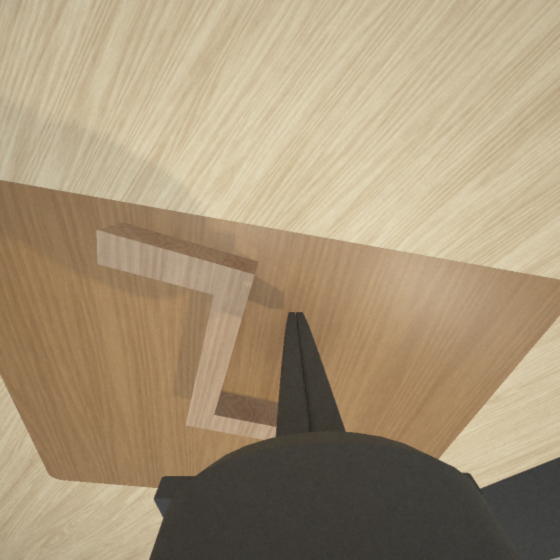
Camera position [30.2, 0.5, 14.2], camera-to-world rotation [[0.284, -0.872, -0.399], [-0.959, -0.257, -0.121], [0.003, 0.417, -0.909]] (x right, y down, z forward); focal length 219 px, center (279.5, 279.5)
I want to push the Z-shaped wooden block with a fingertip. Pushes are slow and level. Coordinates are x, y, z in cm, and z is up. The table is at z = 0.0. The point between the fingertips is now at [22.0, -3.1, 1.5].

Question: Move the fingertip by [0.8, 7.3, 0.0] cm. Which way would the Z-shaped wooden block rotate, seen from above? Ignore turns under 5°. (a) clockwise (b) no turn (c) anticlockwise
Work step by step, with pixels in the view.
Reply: The push goes from [295, 319] to [192, 284].
In the view, it goes mostly left.
The center of mass is at [217, 352].
The push's line passes above the center of mass.
Pushing left, above the center of mass, turns it counterclockwise.
Answer: c
